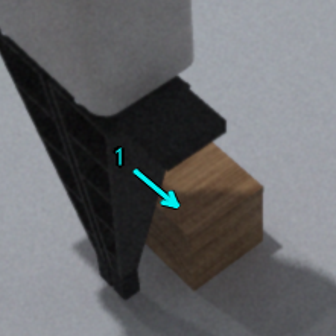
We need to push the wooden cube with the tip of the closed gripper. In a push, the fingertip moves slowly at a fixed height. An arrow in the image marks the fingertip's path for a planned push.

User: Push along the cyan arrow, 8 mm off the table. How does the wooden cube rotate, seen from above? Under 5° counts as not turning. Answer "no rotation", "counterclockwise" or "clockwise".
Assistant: no rotation
